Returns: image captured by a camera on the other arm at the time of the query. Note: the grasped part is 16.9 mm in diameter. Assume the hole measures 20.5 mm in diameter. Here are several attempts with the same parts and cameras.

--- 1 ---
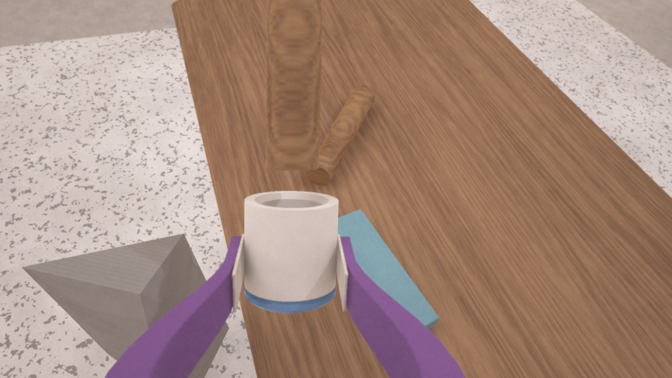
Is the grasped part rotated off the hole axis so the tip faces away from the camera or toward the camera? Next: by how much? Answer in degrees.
0.0°

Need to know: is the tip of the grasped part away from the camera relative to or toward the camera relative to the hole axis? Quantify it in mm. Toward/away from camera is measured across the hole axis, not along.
0 mm
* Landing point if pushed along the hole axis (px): (291, 199)
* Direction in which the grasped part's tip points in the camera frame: [-0.03, 0.99, 0.16]

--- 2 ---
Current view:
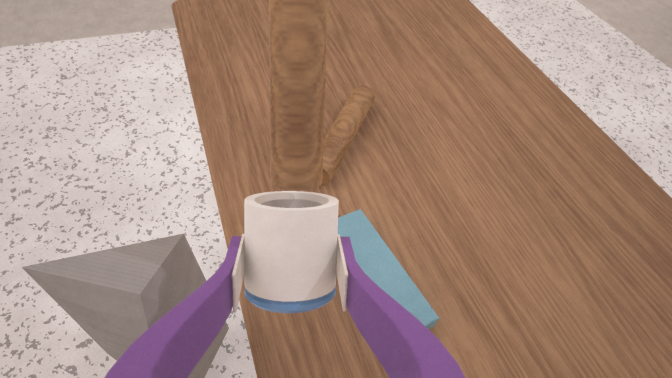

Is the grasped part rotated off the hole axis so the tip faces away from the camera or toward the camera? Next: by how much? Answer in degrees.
Away, 9.9°

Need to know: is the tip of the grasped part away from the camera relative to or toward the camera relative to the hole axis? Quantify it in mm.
Away, 2 mm
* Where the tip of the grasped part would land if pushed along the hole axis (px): (296, 198)
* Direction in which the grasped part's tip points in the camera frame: [-0.04, 0.94, 0.33]

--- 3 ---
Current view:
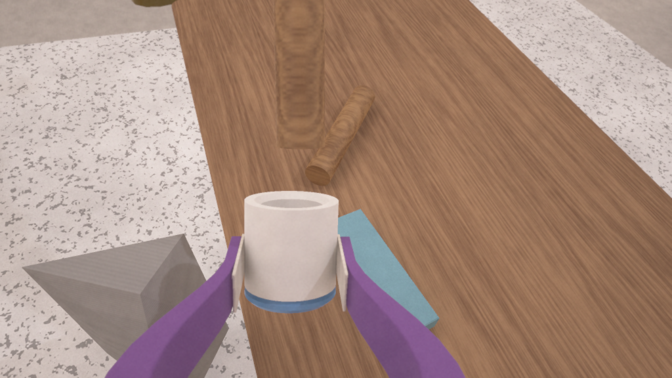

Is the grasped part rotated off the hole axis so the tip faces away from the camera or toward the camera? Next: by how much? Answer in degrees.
Away, 2.0°

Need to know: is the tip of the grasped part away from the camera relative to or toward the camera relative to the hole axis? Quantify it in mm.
Away, 14 mm
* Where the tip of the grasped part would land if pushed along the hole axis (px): (299, 191)
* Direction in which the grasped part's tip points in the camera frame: [0.00, 0.98, 0.20]

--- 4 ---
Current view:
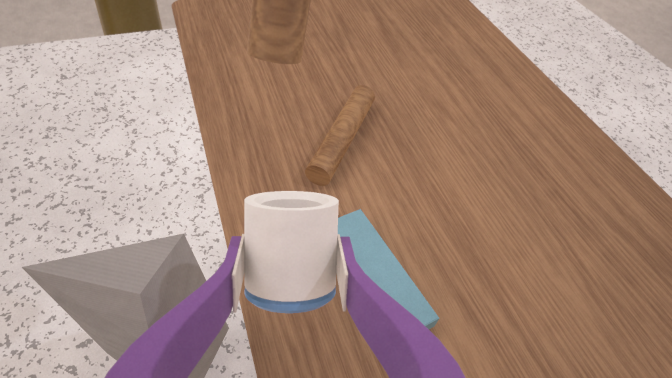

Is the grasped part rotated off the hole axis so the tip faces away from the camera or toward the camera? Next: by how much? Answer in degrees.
Away, 18.5°

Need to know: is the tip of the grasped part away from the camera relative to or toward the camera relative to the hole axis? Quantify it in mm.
Away, 1 mm
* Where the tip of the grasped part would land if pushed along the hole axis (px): (273, 198)
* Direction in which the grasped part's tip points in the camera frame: [-0.19, 0.87, 0.45]

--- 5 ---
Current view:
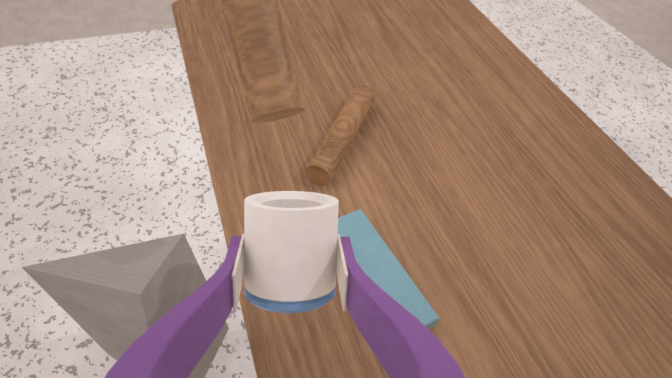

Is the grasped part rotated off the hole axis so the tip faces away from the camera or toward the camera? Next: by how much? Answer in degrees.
Toward, 9.8°

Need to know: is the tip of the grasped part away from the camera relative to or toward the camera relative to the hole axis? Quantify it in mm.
Toward, 6 mm
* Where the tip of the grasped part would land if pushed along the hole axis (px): (277, 203)
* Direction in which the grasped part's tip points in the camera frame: [0.25, 0.97, 0.02]

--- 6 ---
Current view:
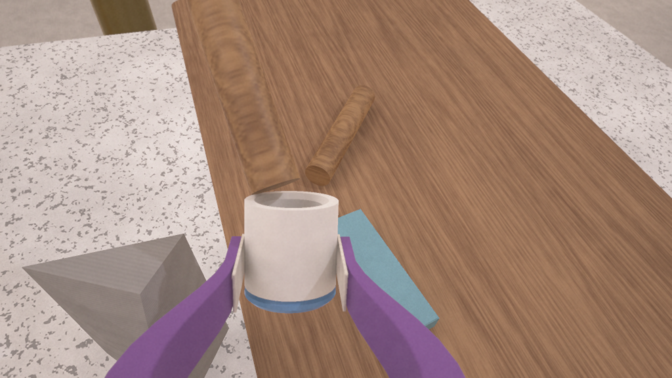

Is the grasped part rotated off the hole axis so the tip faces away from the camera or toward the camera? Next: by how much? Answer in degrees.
Toward, 14.8°

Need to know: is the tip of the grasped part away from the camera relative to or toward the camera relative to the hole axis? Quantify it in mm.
Away, 4 mm
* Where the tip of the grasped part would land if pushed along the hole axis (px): (275, 197)
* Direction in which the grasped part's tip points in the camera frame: [0.33, 0.94, -0.05]

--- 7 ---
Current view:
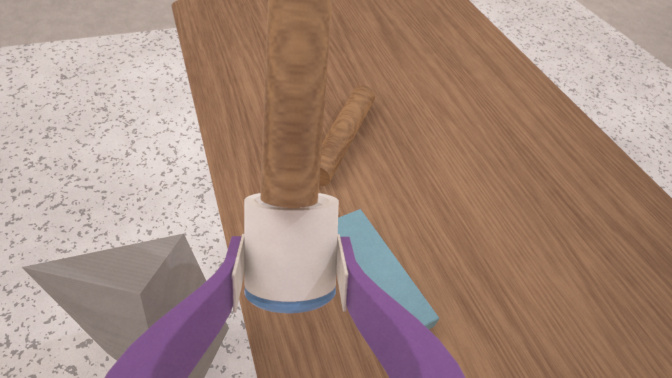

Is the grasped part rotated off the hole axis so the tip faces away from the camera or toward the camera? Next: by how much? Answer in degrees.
Away, 5.3°

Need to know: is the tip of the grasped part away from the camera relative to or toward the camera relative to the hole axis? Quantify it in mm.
Toward, 13 mm
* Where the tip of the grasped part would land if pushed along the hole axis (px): (289, 209)
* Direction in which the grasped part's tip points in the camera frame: [-0.08, 0.96, 0.25]

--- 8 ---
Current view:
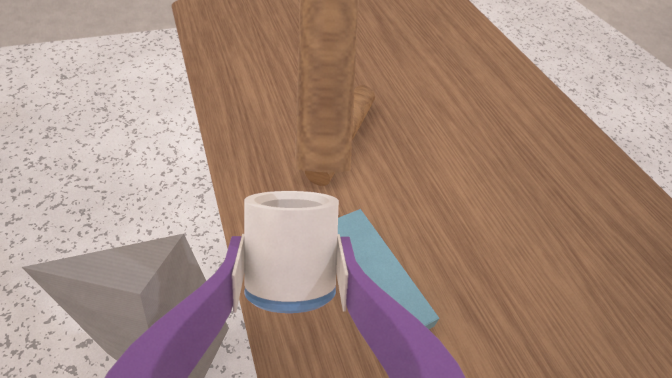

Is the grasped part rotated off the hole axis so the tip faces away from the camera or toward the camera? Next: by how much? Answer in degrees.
Toward, 0.7°

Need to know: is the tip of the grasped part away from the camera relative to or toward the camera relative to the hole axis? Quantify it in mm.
Toward, 8 mm
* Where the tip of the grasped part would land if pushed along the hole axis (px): (321, 205)
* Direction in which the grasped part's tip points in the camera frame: [-0.04, 0.99, 0.15]
